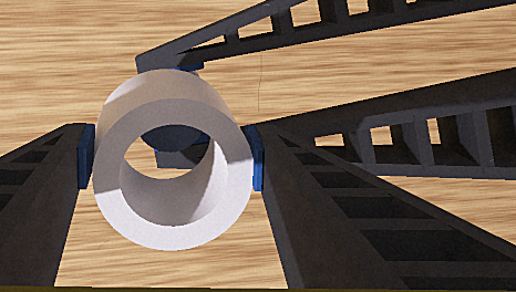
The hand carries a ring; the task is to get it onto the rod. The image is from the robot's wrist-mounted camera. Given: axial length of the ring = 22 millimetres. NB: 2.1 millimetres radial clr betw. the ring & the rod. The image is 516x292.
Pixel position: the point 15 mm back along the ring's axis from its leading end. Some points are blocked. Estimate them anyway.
(170,162)
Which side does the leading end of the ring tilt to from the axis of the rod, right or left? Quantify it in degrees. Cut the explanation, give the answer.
4.6° left
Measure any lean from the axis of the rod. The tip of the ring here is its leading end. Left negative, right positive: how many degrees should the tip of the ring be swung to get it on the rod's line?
4.6°
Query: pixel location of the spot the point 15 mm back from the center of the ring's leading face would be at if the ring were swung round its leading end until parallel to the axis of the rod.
(164,152)
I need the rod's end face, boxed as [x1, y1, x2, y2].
[134, 82, 204, 152]
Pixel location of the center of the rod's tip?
(169,117)
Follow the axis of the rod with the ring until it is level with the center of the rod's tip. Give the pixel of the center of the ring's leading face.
(164,133)
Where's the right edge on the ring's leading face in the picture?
(232,133)
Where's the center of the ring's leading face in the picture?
(164,135)
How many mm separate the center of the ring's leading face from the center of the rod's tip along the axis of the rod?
Unclear from nearly end-on: roughly 0 to 5 mm. A look from the side would help.
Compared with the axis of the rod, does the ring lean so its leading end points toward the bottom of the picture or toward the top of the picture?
up
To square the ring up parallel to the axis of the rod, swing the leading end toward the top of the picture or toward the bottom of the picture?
down
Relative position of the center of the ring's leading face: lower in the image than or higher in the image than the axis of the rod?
lower
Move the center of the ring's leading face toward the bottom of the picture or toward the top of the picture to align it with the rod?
up
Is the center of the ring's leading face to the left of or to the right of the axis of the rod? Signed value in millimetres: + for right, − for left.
-1
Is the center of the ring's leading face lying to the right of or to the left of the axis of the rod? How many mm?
1 mm left
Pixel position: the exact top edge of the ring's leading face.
(165,68)
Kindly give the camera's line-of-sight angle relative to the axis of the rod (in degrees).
10.1
